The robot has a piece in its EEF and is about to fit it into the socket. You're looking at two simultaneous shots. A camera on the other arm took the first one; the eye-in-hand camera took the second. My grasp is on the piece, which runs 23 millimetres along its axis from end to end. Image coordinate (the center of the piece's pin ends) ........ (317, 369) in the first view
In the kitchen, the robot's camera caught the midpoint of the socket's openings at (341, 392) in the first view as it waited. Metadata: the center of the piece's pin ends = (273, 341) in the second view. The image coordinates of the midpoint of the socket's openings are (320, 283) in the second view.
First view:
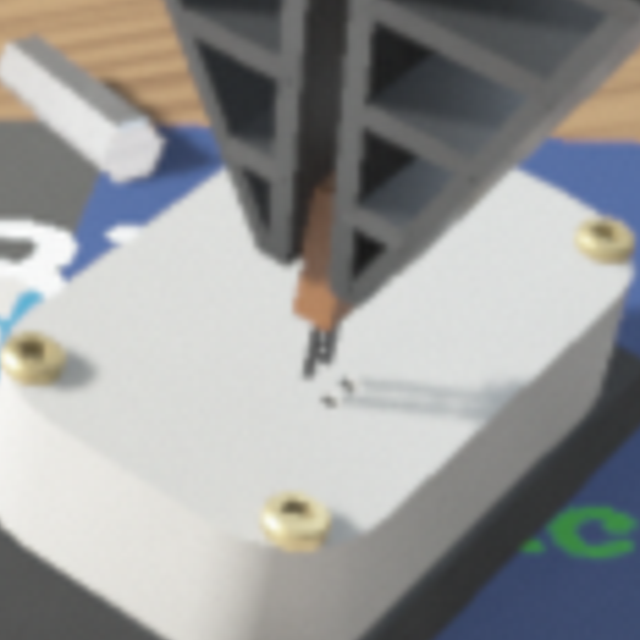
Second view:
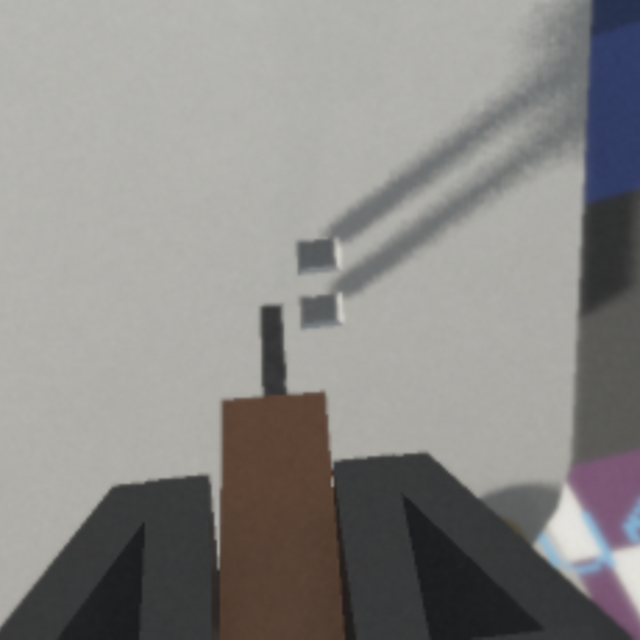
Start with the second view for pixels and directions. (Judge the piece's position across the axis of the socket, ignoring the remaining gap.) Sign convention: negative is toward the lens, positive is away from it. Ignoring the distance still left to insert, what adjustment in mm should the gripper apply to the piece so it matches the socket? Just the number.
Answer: -1
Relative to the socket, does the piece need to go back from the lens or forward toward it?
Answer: Forward toward the lens, 1 mm.
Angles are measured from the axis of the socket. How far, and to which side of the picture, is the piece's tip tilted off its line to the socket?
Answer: 2° to the right
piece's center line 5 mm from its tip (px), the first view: (325, 329)
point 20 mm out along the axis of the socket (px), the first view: (377, 234)
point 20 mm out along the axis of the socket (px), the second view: (362, 632)
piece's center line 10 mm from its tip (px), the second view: (279, 501)
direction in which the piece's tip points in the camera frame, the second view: [-0.09, -0.44, 0.89]
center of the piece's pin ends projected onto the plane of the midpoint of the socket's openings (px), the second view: (270, 310)
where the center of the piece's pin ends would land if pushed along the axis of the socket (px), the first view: (313, 386)
